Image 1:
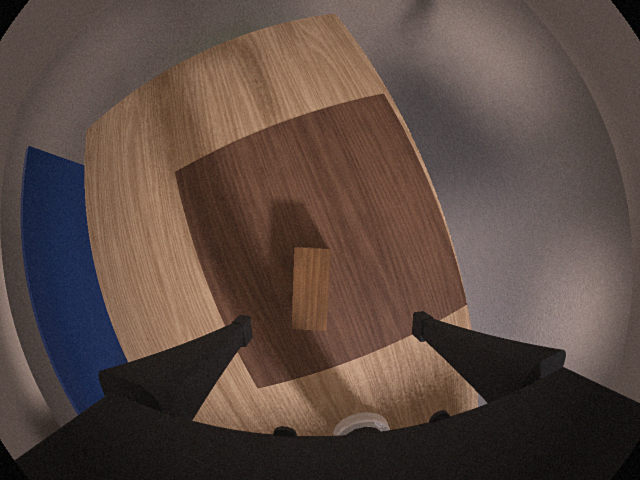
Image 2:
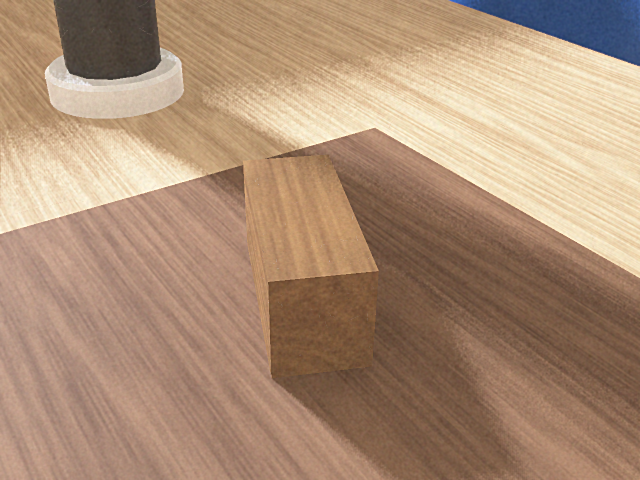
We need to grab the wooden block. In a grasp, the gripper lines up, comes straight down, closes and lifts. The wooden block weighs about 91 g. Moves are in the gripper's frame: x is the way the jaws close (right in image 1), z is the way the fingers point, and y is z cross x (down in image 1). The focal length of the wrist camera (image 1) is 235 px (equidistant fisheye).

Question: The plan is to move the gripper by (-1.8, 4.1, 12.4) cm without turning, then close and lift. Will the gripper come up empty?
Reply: No
